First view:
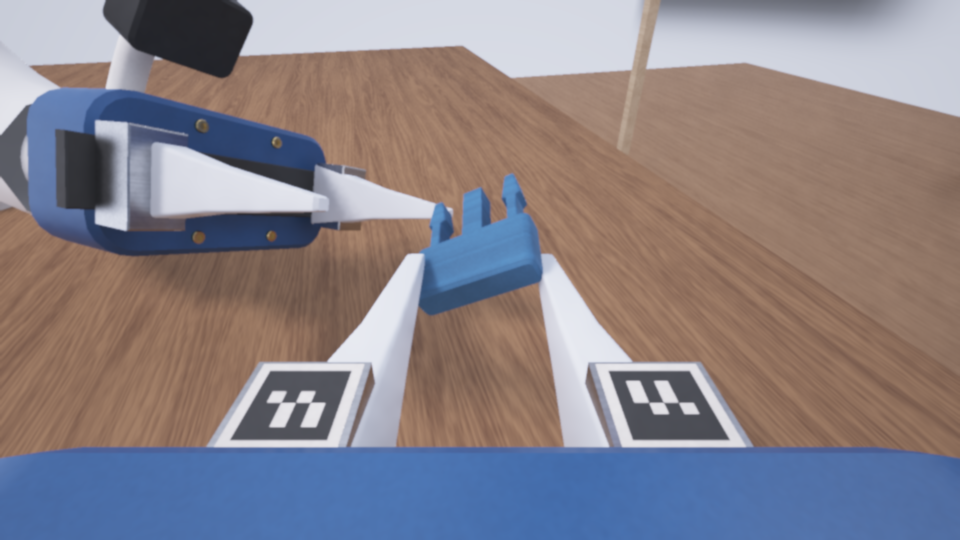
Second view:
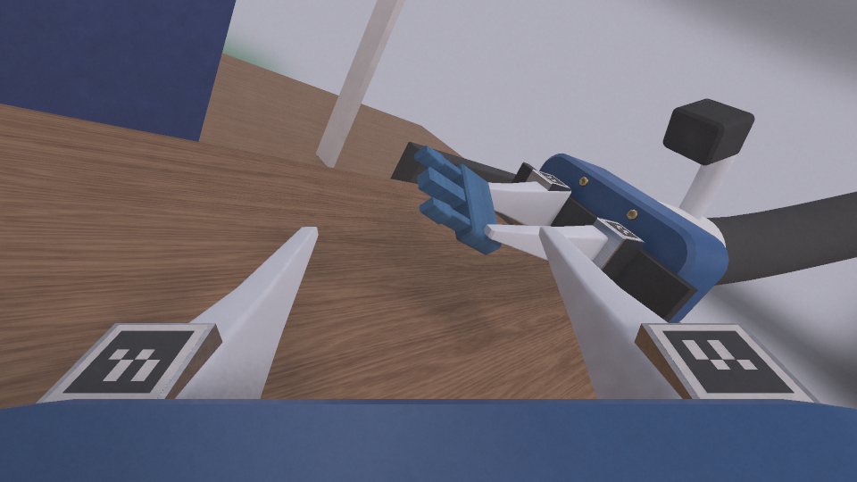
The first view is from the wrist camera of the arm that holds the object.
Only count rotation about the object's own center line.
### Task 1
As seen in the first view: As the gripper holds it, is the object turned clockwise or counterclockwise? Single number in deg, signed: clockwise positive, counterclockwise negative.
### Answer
-26
